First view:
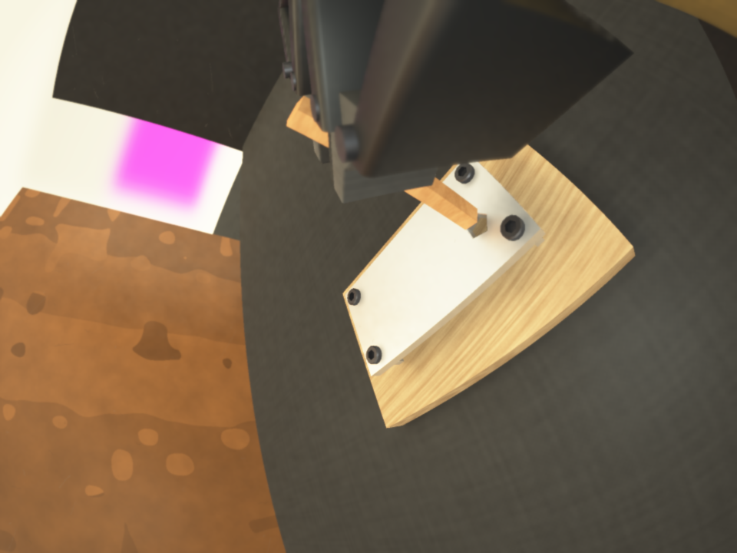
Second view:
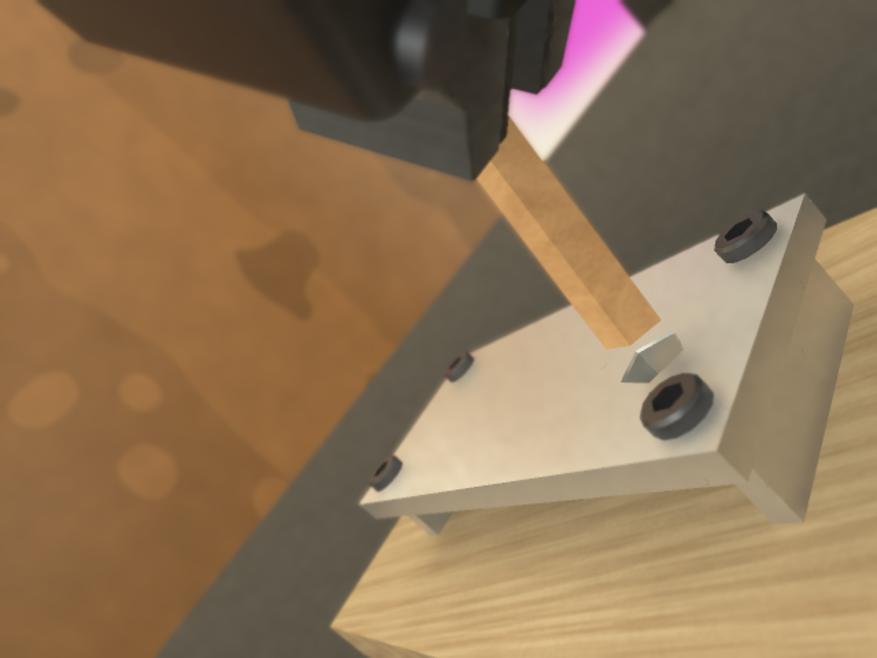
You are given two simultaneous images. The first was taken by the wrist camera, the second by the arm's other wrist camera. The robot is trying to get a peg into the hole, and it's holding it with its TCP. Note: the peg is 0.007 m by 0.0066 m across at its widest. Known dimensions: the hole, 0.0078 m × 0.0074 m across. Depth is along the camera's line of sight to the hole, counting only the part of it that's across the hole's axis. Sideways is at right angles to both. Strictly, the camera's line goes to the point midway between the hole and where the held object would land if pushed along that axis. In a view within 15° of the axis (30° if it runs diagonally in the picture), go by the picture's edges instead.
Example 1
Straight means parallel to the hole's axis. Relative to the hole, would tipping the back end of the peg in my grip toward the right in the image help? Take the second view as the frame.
No
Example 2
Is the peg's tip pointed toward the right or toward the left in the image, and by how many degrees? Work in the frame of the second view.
Toward the left, 6°
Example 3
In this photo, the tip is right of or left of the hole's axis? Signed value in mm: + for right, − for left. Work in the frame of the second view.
0.7
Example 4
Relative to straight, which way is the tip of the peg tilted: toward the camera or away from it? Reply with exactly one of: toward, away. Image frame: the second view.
toward
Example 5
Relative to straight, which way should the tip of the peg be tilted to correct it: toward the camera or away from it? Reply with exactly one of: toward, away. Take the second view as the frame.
away
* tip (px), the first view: (468, 218)
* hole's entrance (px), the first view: (476, 224)
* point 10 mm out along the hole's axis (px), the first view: (456, 212)
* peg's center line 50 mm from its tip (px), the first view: (310, 119)
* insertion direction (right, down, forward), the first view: [0.77, 0.19, 0.61]
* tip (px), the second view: (634, 330)
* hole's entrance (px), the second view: (651, 358)
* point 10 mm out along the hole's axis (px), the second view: (592, 296)
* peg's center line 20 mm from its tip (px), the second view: (524, 184)
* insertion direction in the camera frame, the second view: [0.71, 0.68, 0.19]
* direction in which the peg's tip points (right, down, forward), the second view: [0.62, 0.77, 0.13]
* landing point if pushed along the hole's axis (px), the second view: (655, 353)
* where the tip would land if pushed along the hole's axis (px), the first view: (475, 222)
